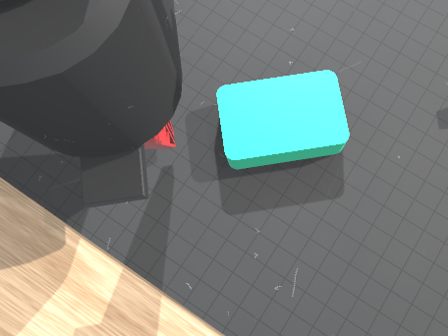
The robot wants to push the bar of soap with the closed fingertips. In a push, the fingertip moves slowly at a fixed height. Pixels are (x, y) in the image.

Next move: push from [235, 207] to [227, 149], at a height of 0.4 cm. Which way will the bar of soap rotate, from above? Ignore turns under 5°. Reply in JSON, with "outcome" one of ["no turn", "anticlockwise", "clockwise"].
{"outcome": "clockwise"}
